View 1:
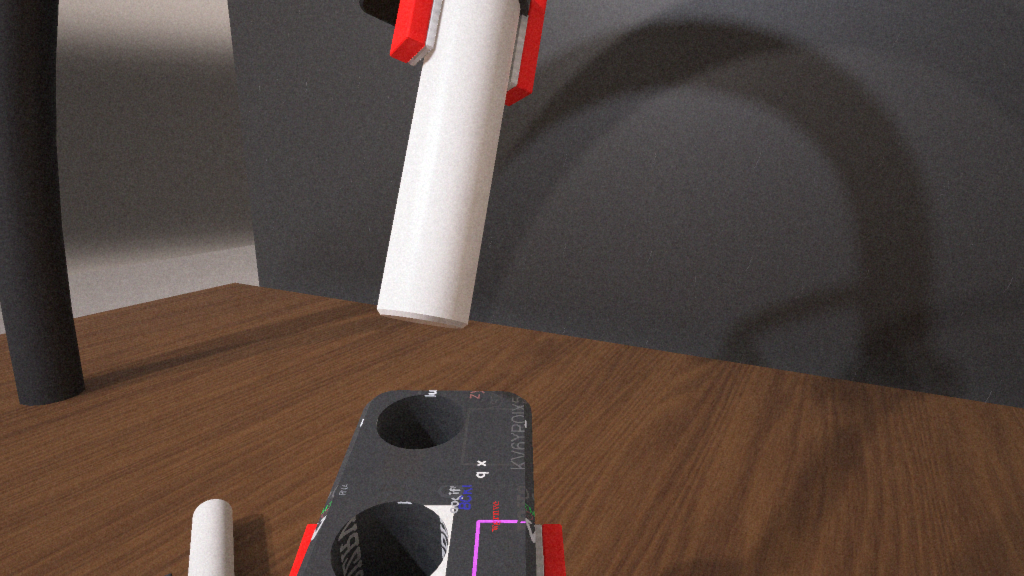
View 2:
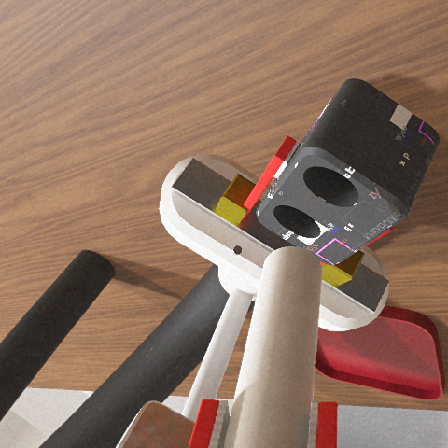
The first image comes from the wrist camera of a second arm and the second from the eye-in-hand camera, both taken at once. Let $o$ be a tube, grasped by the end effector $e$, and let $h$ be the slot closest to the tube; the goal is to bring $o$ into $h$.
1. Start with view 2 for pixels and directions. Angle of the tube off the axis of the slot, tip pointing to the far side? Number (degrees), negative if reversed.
31
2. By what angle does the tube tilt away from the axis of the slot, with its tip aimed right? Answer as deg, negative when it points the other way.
-13
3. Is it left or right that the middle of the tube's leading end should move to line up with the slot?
Left
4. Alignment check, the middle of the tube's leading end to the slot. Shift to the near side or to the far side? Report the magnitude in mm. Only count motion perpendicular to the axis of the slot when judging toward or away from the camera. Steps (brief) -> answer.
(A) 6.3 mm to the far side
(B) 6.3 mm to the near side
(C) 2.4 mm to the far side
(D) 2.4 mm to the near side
View 2: tip at (293, 268), slot at (330, 187)
View 1: tip at (421, 321), slot at (421, 420)
Let g be the gap along the axis, d the offset away from view 2's camera, and s the offset to the right in view 2
s ≈ 2.0 mm
In view 2 it looks 28.4 mm out along the axis: 0.86 g + 0.51 d = 28.4
In view 1 it looks 19.7 mm out along the axis: 0.8 g - 0.59 d - 0.03 s = 19.7
Solving: g = 29.3 mm, d = 6.3 mm
Answer: B
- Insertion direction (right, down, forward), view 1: [0.00, 0.91, 0.41]
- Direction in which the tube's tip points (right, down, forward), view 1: [-0.16, 0.98, -0.13]
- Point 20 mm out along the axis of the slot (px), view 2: (304, 234)
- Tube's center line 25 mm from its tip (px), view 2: (284, 325)
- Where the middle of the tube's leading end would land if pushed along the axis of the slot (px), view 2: (331, 198)
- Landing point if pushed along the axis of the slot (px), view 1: (429, 436)
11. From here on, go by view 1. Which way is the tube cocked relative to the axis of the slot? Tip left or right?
Left
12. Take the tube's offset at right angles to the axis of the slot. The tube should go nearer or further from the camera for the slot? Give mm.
Further, 6.4 mm.
